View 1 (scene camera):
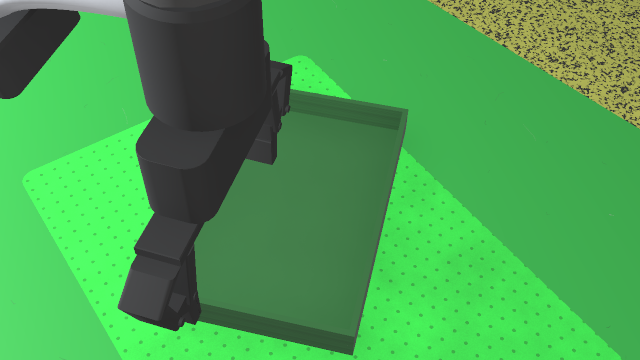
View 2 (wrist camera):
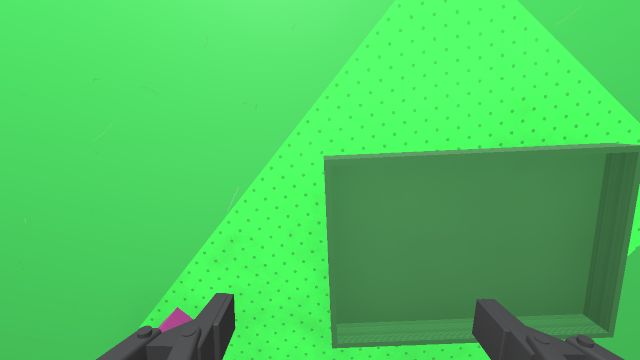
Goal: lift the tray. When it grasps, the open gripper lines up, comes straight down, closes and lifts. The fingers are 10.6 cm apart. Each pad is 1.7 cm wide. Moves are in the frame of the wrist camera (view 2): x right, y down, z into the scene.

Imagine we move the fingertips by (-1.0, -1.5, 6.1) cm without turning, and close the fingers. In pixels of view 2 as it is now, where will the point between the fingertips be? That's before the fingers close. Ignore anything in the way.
(328, 246)

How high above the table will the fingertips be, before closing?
3.1 cm

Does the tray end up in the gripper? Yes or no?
No
